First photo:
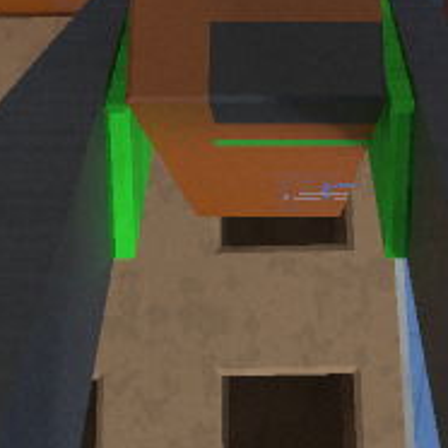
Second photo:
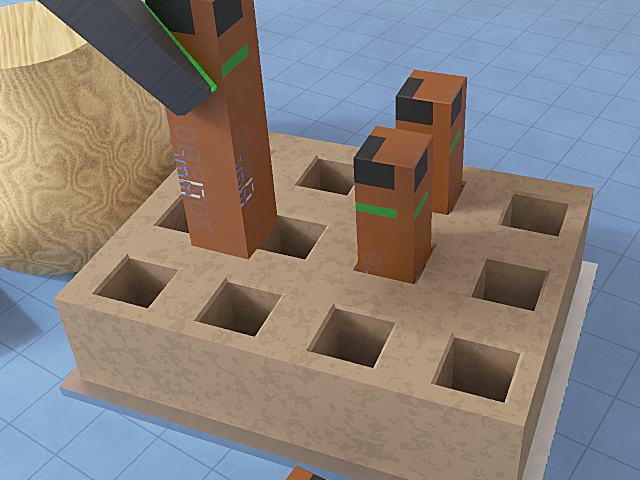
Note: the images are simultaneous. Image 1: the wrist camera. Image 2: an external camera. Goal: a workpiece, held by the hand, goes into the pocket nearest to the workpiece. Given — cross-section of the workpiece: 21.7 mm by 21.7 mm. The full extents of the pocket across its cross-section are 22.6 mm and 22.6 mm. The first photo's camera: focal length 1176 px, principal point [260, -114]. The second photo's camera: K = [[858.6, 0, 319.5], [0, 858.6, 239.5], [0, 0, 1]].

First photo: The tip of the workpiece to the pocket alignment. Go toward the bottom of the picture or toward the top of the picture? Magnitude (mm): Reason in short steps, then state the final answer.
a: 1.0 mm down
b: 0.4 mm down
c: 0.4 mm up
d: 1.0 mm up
Bottom at [268, 145], pocket at [282, 180]
Gap along the axis ≈ 31.4 mm
Pushed straight in, it lands at [268, 174]
Its miss has a component of 5.8 px toward the top of the picture
Scale that way ≈ 5.63 px/mm
Offset = 5.8 / 5.63 = 1.0 mm
So: a
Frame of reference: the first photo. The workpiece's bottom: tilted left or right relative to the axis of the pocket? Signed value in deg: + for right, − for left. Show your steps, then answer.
Bottom at [268, 145]
50 mm back along its center line: [263, 75]
If it were straight, that would be at [269, 74]
The difference has a component of 6.0 px left
At about 8.54 px/mm, that's 6.0 / 8.54 = 0.7 mm
Its top leans asin(0.7 / 50) = 1° that way, so its bottom points right
So: 1
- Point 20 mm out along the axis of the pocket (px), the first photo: [283, 163]
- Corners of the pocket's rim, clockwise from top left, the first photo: [219, 118], [341, 116], [347, 243], [220, 246]
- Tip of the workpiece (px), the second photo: [235, 234]
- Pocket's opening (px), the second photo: [240, 305]
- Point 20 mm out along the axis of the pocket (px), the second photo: [233, 263]
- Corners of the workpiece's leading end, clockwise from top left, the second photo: [223, 211], [276, 223], [248, 259], [193, 246]
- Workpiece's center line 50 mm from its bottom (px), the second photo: [216, 105]
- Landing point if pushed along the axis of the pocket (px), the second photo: [246, 302]
